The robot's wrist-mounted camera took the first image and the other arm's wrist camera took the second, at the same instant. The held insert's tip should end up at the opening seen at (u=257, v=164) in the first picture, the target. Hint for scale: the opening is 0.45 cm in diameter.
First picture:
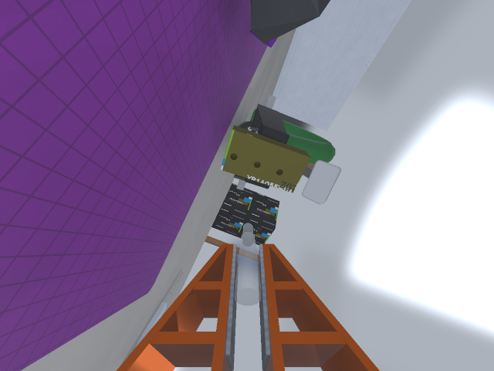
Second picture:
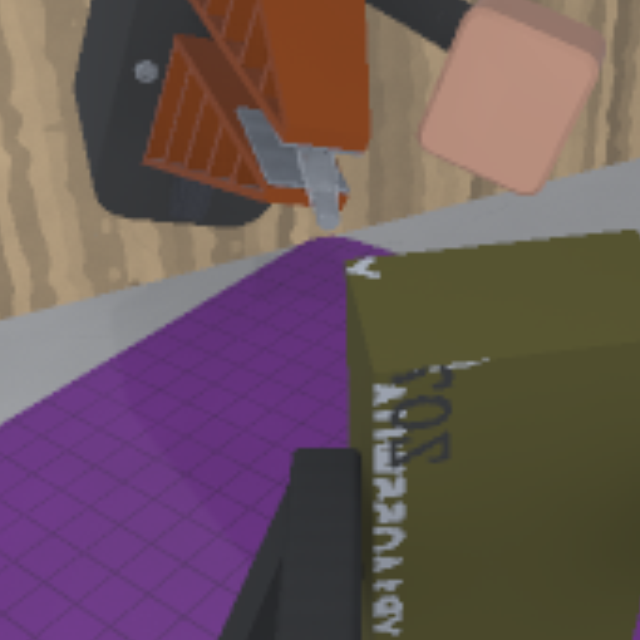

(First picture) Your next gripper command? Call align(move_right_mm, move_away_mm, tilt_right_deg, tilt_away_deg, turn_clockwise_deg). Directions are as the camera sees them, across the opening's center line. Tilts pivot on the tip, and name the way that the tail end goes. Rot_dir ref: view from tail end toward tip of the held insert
align(6.1, -4.3, 0, 2, 0)
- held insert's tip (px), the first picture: [247, 226]
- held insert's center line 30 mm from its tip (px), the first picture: [247, 296]
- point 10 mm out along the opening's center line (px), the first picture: [257, 170]
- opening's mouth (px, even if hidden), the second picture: [454, 477]
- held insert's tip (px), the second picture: [329, 222]
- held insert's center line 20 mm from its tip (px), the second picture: [316, 159]
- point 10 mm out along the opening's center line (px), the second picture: [435, 414]
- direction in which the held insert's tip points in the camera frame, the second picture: [0.15, 0.56, -0.82]
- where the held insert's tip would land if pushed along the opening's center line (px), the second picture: [399, 508]
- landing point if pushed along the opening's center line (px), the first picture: [248, 171]
